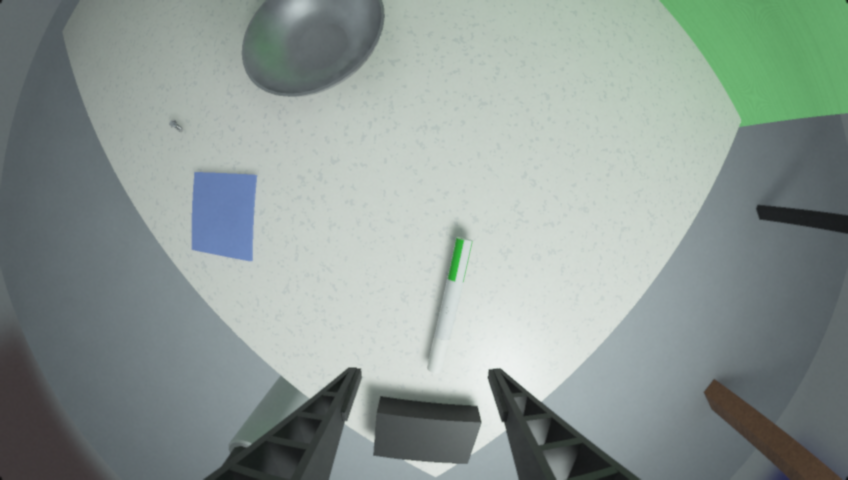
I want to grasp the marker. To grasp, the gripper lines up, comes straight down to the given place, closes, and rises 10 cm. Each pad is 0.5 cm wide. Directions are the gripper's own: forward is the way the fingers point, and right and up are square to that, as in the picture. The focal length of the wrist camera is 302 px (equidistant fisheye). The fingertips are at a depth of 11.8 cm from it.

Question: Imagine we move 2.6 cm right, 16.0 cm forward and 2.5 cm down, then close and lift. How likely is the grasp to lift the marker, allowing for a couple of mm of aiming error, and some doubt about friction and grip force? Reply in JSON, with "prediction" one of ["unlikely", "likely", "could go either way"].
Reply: {"prediction": "unlikely"}

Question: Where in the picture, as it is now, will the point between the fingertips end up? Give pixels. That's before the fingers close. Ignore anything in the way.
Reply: [452, 301]
